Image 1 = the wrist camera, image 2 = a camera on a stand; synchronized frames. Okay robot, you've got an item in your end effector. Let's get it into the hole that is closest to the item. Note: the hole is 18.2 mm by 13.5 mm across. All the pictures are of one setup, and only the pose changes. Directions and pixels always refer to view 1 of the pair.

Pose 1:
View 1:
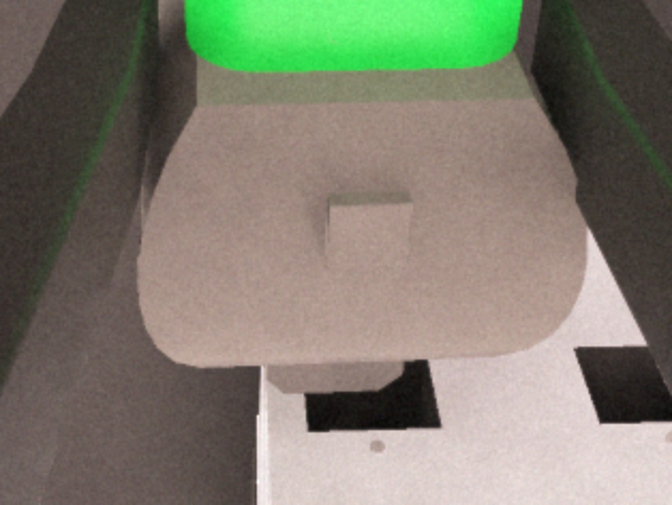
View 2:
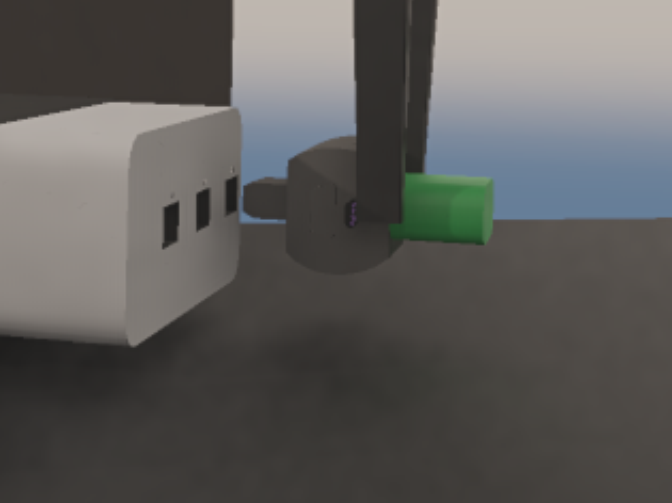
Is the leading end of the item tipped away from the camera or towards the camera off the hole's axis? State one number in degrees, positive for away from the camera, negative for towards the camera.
0.0
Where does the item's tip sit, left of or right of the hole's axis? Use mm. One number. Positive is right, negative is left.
-6.0
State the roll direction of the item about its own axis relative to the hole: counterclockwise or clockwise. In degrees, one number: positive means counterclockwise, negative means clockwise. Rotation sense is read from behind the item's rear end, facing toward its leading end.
+0.8
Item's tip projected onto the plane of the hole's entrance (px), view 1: [326, 386]

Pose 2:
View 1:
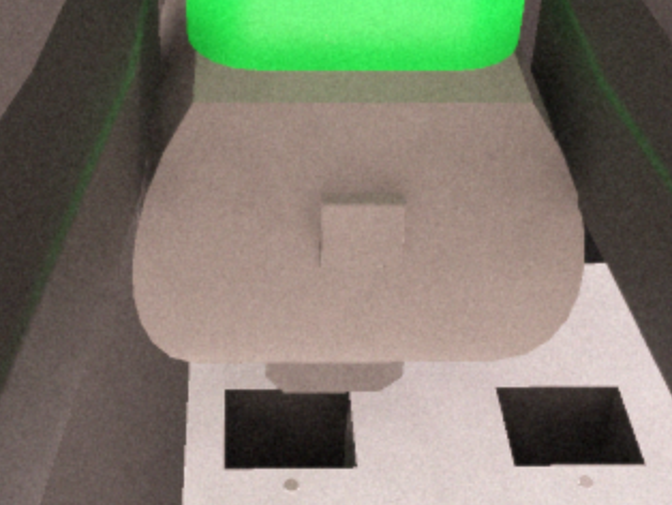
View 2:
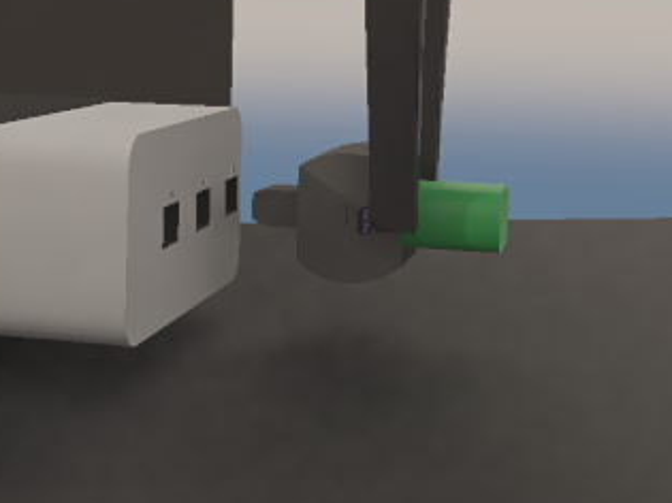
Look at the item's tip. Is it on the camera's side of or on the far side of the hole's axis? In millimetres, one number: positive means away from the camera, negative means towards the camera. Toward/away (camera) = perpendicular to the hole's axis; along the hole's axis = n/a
+2.1
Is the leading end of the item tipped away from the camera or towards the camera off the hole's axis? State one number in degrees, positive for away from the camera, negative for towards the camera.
0.0
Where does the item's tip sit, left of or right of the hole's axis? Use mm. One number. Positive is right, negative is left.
+5.2
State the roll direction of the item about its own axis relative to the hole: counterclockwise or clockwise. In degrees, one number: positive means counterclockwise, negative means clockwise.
0.0
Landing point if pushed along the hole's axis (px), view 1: [326, 417]

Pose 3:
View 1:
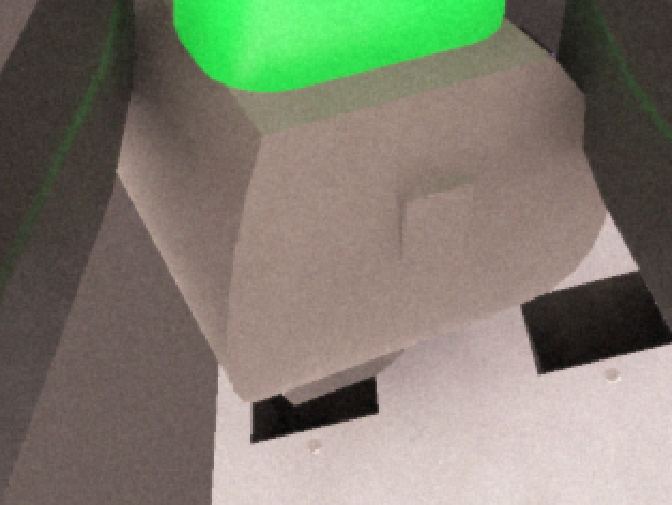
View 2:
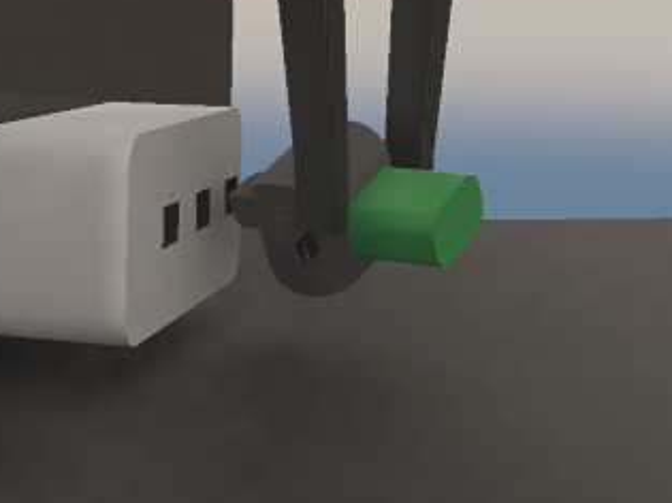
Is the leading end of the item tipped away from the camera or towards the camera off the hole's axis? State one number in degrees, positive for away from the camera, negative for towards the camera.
+7.4
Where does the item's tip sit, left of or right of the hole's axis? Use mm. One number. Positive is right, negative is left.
+2.5
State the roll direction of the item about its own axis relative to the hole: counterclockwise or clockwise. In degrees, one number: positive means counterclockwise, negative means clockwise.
+25.1
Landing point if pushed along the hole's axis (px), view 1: [330, 383]
